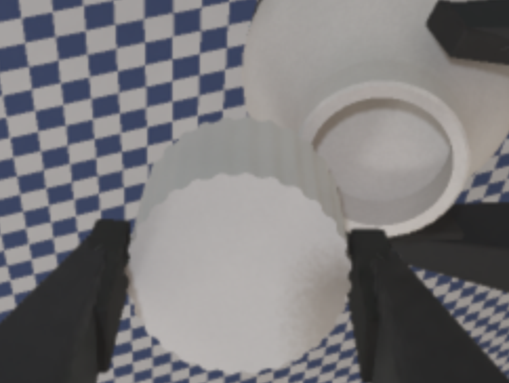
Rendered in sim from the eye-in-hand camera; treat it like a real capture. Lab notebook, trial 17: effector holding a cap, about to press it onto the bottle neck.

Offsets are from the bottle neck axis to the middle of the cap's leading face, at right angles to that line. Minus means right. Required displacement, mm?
-25.4 mm

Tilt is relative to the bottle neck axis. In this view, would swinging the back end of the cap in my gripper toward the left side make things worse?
No

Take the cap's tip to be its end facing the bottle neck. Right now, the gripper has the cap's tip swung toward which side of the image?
Left

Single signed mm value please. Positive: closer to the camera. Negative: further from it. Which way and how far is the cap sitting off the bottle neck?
-9.9

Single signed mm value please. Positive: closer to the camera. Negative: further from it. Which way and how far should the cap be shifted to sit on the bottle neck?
9.9

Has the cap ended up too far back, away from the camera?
Yes

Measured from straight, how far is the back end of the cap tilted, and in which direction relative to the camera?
7.9°, toward the camera

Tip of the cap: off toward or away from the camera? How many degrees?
Away, 7.9°

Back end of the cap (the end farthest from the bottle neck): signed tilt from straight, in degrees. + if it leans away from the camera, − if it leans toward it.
-7.9°
